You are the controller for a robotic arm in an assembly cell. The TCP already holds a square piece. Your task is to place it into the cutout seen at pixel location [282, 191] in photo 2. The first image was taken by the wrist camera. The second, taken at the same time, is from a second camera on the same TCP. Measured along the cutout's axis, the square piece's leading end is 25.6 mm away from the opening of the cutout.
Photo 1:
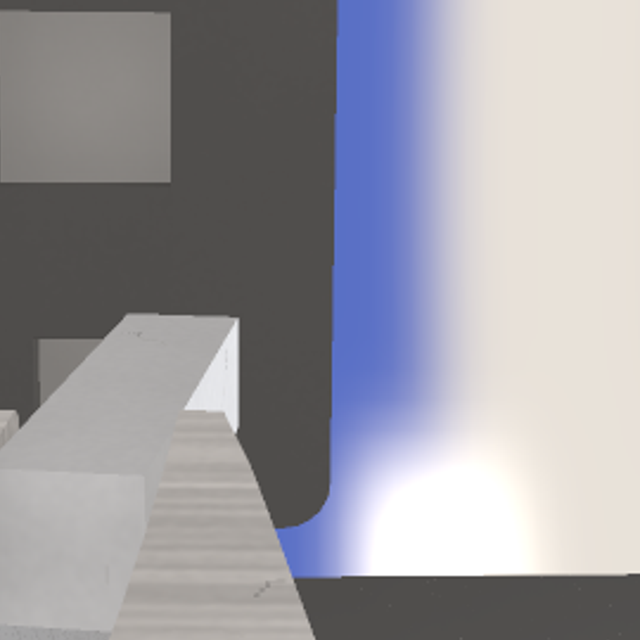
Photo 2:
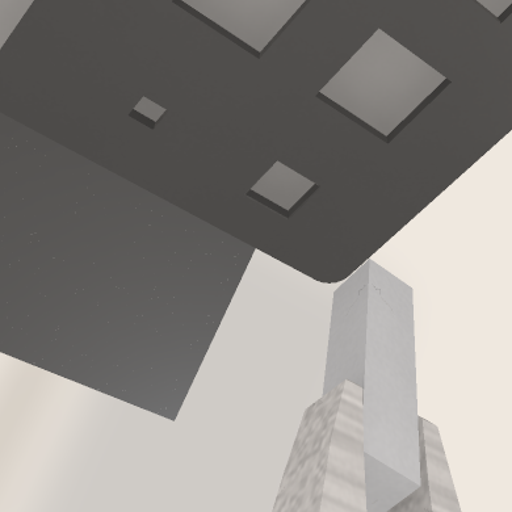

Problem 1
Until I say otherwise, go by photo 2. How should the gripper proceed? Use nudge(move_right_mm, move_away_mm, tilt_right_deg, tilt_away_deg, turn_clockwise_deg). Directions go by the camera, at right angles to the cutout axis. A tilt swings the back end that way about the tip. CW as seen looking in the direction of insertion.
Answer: nudge(-15.7, 1.0, 6, 6, 0)
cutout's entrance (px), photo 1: [85, 388]
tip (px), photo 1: [183, 369]
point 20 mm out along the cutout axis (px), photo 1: [54, 467]
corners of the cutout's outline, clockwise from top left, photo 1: [34, 339], [135, 339], [136, 435], [36, 436]
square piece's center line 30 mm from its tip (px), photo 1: [75, 534]
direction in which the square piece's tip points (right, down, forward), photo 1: [0.11, -0.12, 0.99]
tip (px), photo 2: [373, 289]
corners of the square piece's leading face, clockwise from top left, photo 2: [333, 291], [369, 258], [412, 288], [376, 320]
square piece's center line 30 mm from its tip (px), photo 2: [366, 471]
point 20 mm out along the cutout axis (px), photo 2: [277, 271]
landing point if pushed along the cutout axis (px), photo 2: [362, 184]
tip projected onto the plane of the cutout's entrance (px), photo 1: [197, 287]
